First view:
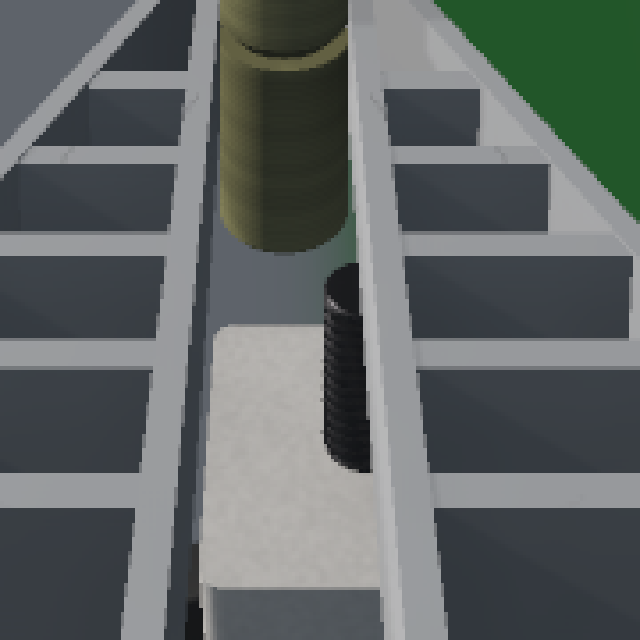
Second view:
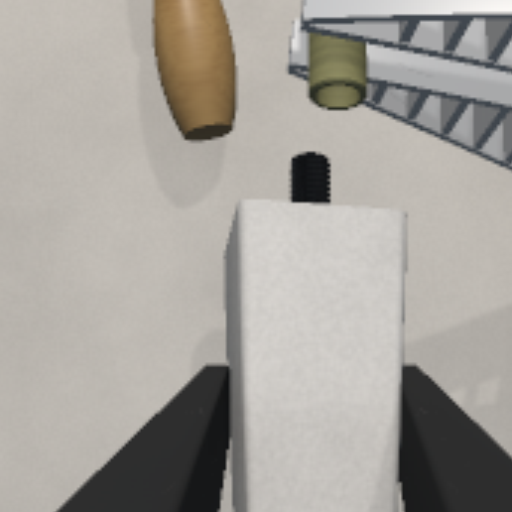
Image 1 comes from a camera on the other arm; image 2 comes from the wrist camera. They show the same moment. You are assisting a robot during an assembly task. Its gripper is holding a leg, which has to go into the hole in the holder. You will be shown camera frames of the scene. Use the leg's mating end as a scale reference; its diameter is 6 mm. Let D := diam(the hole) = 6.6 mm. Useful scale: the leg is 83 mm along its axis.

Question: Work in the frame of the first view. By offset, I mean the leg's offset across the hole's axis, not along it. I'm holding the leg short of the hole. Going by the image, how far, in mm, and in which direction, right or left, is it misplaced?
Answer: 6 mm, right
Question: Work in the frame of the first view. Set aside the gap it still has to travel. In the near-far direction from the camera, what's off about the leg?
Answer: It's too far from the camera.
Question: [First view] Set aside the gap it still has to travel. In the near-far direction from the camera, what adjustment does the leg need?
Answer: Move it nearer the camera.
